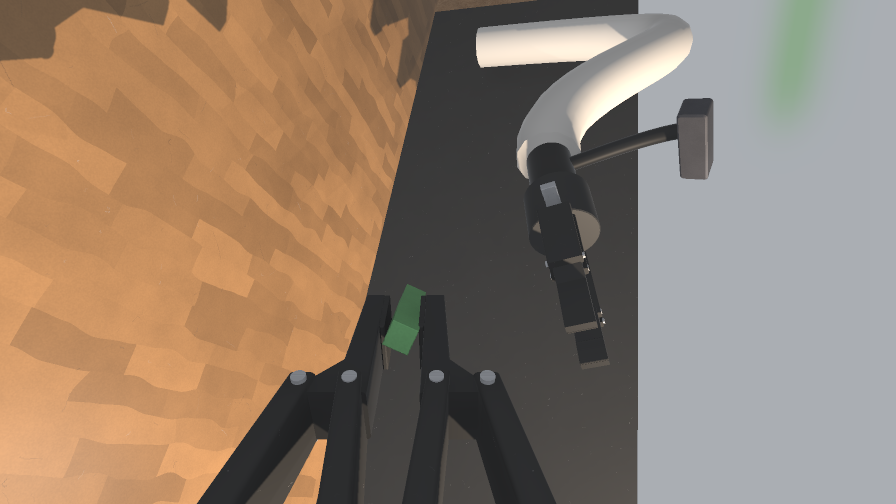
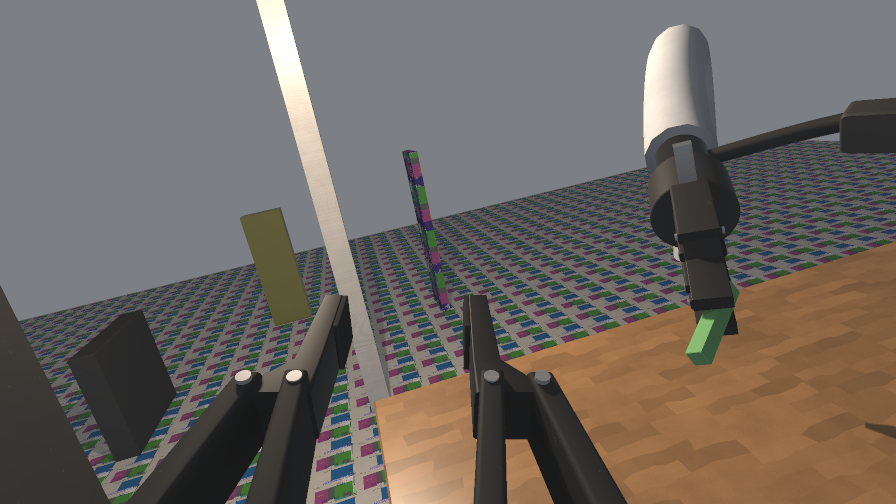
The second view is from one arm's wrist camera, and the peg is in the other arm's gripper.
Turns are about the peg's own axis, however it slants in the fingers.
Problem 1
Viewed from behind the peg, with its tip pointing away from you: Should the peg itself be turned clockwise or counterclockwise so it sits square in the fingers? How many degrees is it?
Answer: 25 degrees counterclockwise

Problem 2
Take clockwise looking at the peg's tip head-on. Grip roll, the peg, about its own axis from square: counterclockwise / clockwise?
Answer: counterclockwise

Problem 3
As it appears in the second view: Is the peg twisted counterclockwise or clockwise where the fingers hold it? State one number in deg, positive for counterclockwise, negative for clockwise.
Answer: 25

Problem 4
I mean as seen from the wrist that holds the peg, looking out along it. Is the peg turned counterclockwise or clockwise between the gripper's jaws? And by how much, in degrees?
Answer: 25 degrees clockwise
